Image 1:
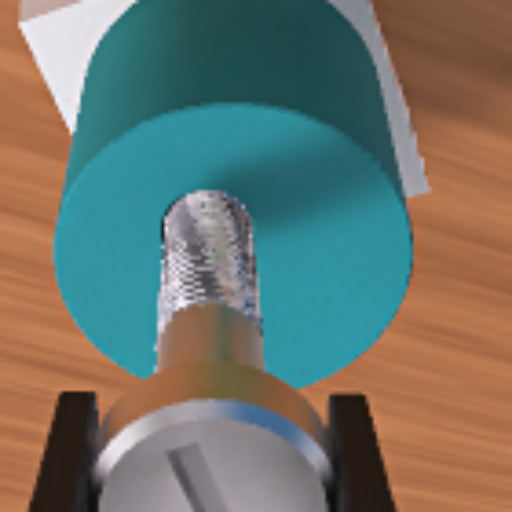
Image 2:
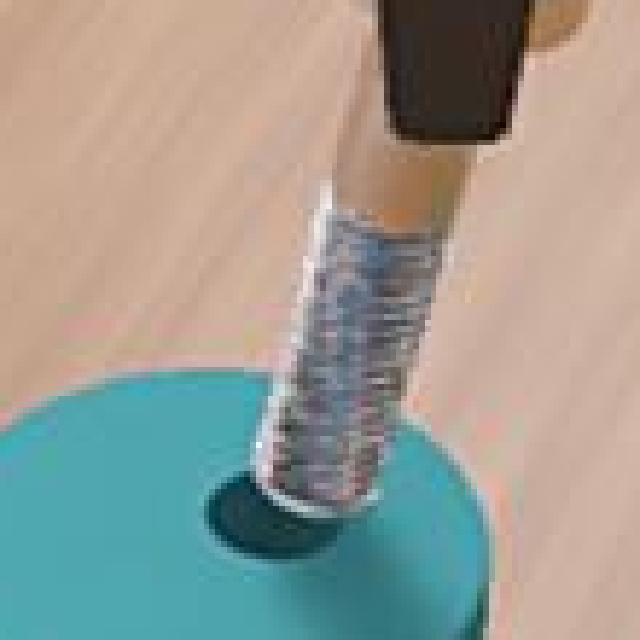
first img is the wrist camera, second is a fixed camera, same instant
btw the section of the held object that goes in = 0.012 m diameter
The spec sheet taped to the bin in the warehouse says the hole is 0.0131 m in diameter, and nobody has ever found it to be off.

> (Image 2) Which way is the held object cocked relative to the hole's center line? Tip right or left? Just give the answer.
Left
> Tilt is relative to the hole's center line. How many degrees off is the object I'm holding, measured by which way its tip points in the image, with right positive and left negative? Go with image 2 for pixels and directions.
-10.5°
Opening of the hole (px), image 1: (207, 230)
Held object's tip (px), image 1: (208, 228)
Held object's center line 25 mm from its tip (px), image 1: (209, 312)
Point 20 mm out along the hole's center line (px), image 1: (206, 318)
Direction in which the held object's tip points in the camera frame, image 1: [-0.06, -0.36, 0.93]
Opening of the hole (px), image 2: (276, 513)
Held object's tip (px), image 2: (314, 476)
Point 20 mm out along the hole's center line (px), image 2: (279, 347)
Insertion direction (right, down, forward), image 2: [-0.16, 0.74, 0.66]
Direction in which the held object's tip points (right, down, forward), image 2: [-0.33, 0.72, 0.61]
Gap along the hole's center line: 0.47 cm
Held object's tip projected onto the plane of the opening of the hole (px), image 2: (314, 514)
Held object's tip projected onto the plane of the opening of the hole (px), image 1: (208, 209)
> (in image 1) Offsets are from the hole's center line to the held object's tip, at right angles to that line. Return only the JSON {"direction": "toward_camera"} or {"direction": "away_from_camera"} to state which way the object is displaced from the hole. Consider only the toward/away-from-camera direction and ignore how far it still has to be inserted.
{"direction": "toward_camera"}
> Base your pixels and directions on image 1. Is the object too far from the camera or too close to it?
Too close to the camera, by 3.4 mm.
